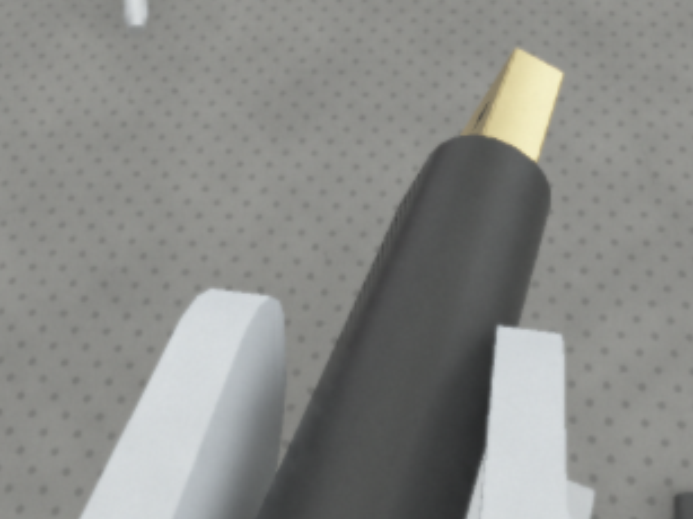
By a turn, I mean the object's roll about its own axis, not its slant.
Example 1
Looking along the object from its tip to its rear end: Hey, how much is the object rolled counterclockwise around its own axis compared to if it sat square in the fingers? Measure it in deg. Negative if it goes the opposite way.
22
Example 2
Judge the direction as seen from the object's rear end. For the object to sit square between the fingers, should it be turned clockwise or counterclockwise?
Counterclockwise
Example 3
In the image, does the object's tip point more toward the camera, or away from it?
Away
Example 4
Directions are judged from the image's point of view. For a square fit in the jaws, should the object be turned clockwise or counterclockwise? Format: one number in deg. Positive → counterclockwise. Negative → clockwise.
22
